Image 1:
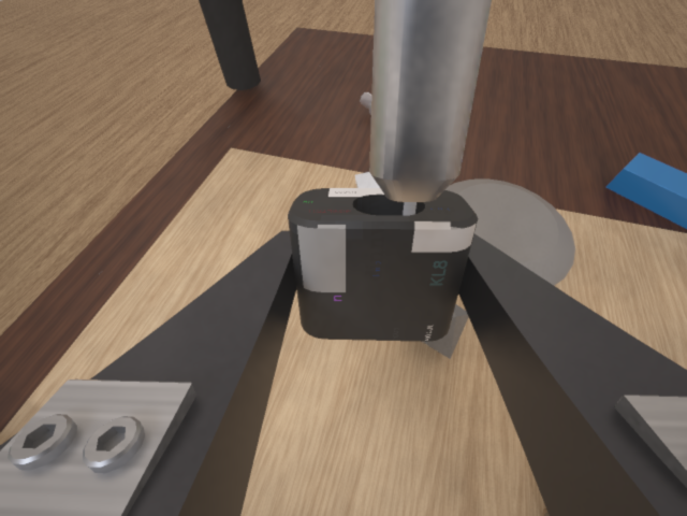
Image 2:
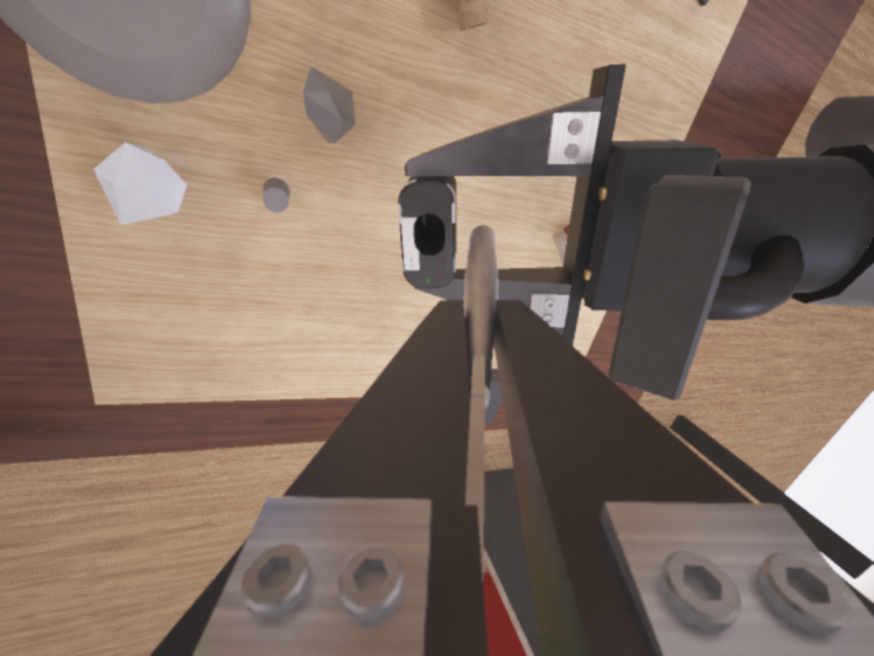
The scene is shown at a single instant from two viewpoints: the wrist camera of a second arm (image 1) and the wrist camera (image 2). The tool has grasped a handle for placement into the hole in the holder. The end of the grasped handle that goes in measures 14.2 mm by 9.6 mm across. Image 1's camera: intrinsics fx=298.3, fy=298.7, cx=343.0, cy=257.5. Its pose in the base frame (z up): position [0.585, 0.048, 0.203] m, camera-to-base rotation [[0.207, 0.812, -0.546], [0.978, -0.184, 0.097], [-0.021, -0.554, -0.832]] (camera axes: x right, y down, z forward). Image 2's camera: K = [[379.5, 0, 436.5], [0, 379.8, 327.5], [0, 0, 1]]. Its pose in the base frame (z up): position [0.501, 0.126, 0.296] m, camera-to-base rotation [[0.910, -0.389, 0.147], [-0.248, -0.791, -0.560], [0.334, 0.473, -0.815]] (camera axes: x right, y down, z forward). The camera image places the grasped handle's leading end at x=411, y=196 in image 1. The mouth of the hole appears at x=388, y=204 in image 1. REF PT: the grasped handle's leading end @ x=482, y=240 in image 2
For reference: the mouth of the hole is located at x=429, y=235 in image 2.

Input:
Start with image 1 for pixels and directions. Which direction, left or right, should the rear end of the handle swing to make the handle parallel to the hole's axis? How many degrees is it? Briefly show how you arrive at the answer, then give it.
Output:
Leading end at x=411, y=196
20 mm back along its center line: x=426, y=52
If it were straight, that would be at x=428, y=51
The difference has a component of 1.8 px left
At about 7.71 px/mm, that's 1.8 / 7.71 = 0.2 mm
Its rear end leans asin(0.2 / 20) = 1° that way, so its leading end points right
Answer: right, 1°
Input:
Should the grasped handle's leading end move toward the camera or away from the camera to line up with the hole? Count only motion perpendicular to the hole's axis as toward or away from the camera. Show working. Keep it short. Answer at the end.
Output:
Image 1: leading end at x=411, y=196, hole at x=388, y=204
Image 2: leading end at x=482, y=240, hole at x=429, y=235
Let g be the gap along the axis, d the offset away from image 1's camera, and s the offset to the right in image 1
s ≈ 4.3 mm
In image 1 it looks 1.5 mm out along the axis: 0.92 g + 0.39 d - 0.01 s = 1.5
In image 2 it looks 20.3 mm across the axis (right is positive): -0.99 d - 0.14 s = 20.3
Solving: g = 10.6 mm, d = -21.1 mm
Answer: away
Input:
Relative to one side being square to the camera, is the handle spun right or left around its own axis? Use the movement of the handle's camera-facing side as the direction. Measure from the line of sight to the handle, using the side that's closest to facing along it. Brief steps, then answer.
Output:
Across its leading end, its midline runs from x=385, y=196 to x=436, y=196
Square to the camera, that would run from x=385, y=194 to x=437, y=197
So it's rolled about 11° right
Answer: right
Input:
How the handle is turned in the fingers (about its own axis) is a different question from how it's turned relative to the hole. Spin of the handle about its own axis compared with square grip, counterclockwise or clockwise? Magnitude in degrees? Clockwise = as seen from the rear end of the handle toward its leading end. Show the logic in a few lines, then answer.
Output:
Across its leading end, its midline runs from x=385, y=196 to x=436, y=196
Square in the fingers, that would run from x=385, y=196 to x=436, y=196
So it's rolled about 0°
Answer: 0°
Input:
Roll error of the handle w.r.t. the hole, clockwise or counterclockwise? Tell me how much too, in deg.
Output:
0°
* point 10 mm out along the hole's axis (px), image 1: x=391, y=163
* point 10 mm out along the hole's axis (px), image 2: x=427, y=242
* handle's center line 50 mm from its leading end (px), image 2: x=480, y=298
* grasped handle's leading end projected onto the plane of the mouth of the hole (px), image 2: x=481, y=232
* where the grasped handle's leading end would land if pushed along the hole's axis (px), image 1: x=404, y=249
